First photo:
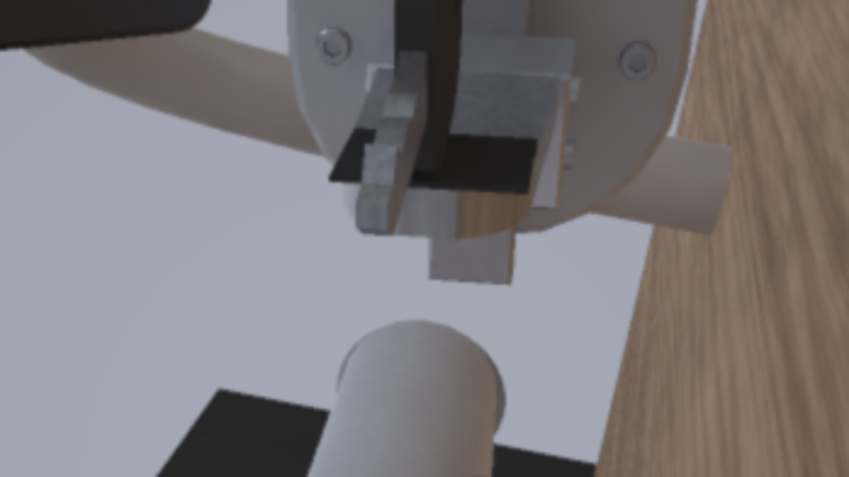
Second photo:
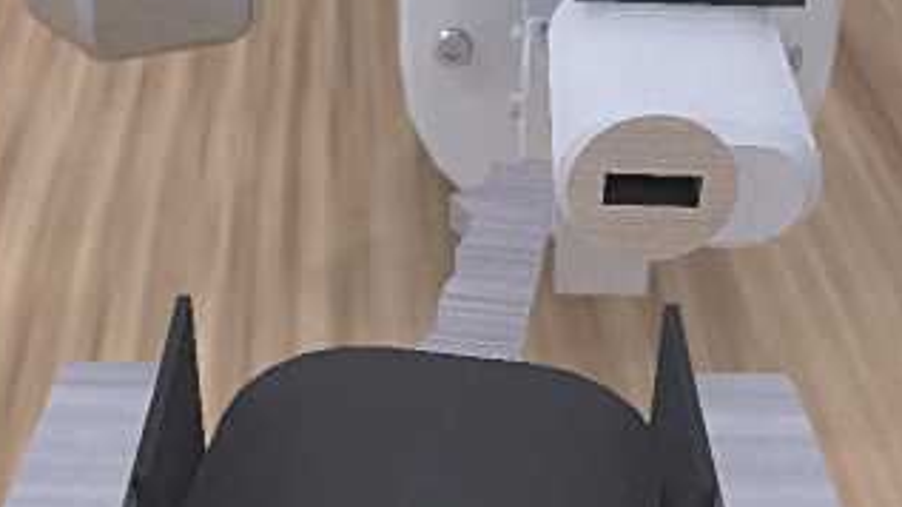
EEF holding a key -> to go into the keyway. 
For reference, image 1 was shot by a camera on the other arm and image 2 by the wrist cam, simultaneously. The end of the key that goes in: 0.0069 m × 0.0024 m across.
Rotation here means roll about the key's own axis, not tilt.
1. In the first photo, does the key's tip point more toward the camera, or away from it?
toward

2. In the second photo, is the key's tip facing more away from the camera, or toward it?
away
